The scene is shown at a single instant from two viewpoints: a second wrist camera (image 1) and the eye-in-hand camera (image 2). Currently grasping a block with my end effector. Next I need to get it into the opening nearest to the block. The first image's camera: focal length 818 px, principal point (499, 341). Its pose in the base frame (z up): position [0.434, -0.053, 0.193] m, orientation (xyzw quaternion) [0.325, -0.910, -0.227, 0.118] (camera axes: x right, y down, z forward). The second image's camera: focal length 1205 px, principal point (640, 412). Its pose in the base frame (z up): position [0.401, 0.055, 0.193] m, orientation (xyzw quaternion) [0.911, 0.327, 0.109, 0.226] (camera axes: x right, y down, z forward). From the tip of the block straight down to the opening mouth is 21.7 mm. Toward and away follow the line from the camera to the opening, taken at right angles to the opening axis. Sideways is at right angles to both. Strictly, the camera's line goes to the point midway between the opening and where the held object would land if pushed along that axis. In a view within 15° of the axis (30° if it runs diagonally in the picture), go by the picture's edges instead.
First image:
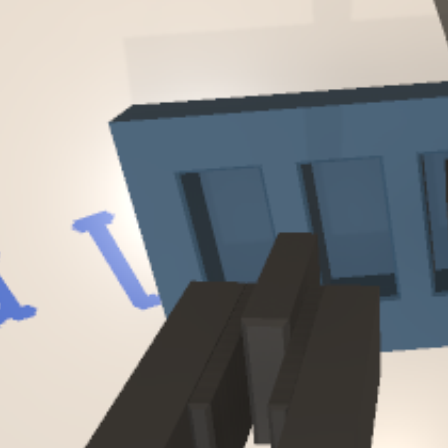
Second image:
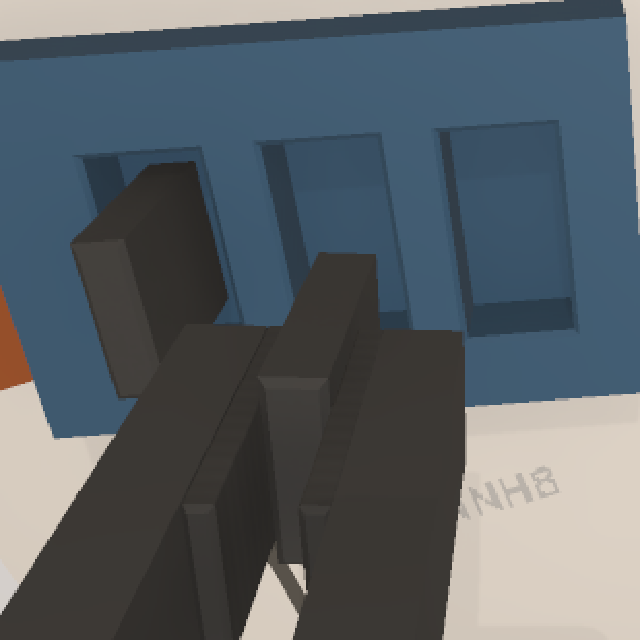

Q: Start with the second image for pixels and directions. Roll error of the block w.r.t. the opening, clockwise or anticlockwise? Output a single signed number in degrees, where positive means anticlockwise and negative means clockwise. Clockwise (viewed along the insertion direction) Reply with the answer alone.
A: -7

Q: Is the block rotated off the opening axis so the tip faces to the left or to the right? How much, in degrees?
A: 0°

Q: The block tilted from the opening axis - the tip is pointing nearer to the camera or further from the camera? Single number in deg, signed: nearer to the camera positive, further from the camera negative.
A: 0

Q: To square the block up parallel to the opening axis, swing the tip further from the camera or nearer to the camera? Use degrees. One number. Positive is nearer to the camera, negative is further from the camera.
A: 0

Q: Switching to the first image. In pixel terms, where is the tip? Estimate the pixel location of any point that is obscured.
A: (302, 287)

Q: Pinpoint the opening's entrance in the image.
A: (351, 234)

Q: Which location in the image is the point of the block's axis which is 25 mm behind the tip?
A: (273, 377)

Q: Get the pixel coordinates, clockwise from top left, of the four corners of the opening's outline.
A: (300, 165), (379, 159), (397, 296), (325, 302)

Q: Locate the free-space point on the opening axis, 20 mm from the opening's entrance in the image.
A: (339, 284)

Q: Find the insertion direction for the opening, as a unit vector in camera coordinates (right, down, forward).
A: [-0.07, -0.49, 0.87]

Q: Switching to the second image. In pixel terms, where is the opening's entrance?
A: (338, 249)

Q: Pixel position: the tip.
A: (353, 333)

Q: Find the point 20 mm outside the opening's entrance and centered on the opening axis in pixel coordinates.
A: (305, 322)

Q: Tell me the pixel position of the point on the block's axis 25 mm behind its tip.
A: (306, 464)

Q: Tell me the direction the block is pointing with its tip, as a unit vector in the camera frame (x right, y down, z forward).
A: [-0.05, -0.48, 0.87]

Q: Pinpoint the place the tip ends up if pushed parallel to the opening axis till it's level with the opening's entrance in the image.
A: (383, 253)

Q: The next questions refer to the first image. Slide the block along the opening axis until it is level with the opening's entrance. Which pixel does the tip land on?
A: (320, 231)

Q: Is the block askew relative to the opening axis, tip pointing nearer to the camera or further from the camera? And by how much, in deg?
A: 0°
